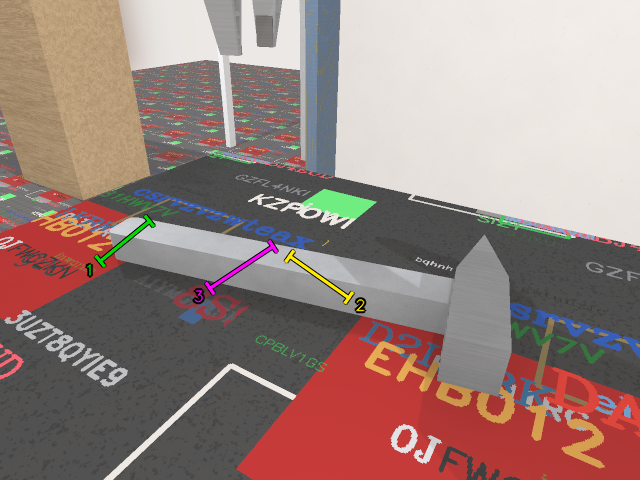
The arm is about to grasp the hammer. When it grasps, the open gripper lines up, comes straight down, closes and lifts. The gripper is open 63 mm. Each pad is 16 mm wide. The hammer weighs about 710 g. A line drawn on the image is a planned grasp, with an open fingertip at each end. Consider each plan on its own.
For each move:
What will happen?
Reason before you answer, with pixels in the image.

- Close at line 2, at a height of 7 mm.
Open fingertips: [289, 256] and [348, 297]
Way in: a finger hits the hammer at [342, 281].
Answer: A finger hits the hammer on the way in.

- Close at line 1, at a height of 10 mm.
Open fingertips: [100, 261] and [149, 221]
Way in: clear.
The fingers overlap it by 13 mm from their tips.
Width at the pads: 27 mm
Once gripped, the pads press on it head-on.
Weight: about 710 g
Center of mass: [447, 304], 233 mm horizontally from the middle of where it's gripped
That's more twist than the pads can resist.
Answer: It swings in the fingers, since they grip too far from its center of mass.
